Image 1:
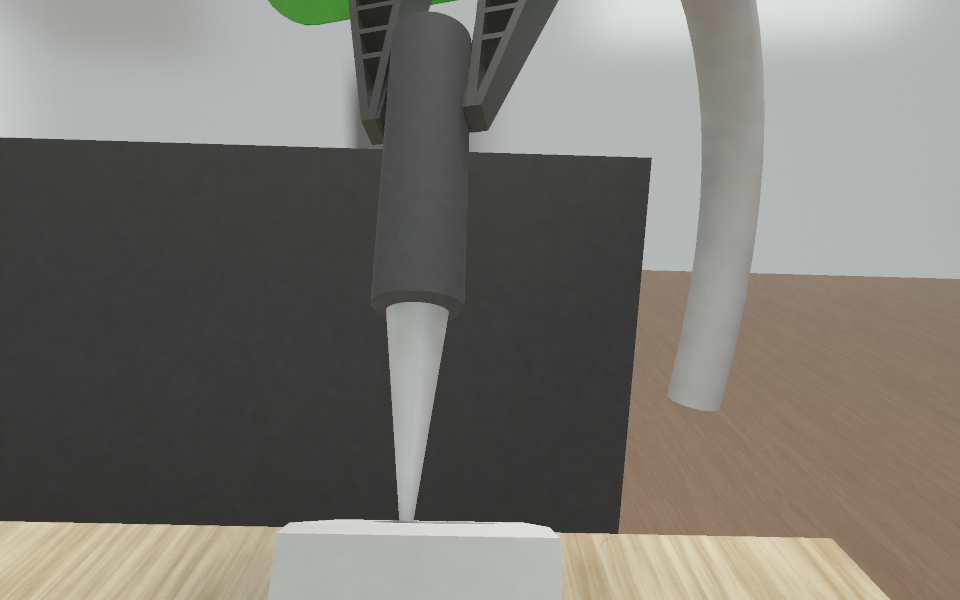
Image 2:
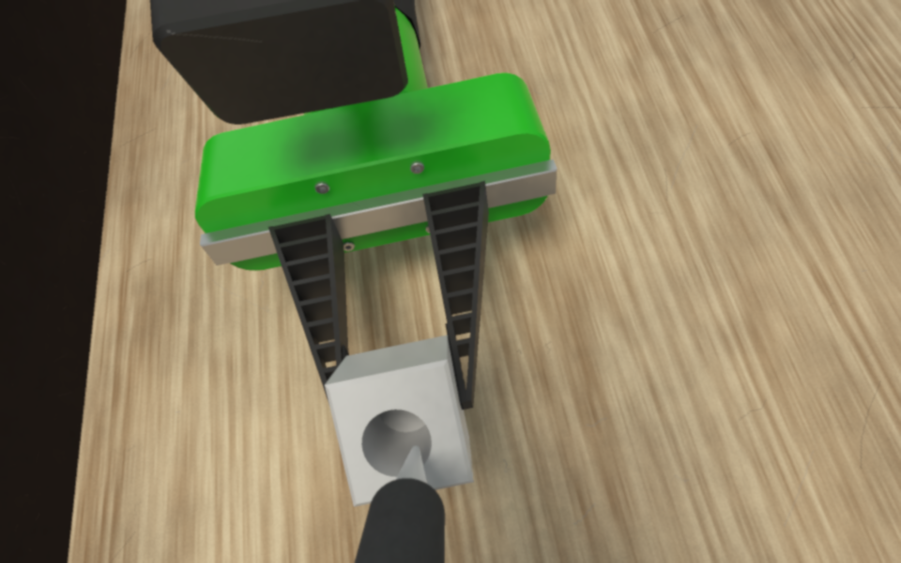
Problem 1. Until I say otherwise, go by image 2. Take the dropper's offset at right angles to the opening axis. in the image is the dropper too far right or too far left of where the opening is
too far right

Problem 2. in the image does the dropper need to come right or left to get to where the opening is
left

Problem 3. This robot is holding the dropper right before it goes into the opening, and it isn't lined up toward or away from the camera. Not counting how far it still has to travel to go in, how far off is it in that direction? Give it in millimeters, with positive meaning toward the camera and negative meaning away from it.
-1 mm

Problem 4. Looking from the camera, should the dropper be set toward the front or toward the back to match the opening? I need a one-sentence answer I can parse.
It should be set toward the front.
